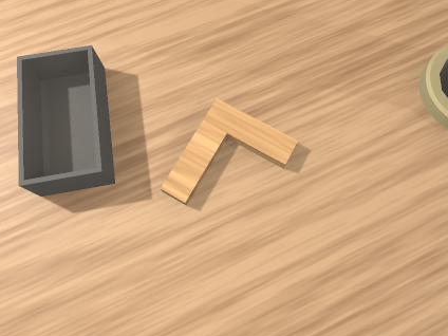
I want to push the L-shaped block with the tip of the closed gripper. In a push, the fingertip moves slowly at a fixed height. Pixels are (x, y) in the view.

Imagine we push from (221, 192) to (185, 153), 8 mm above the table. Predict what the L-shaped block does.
It slides, and turns clockwise by about 25° (seen from above).
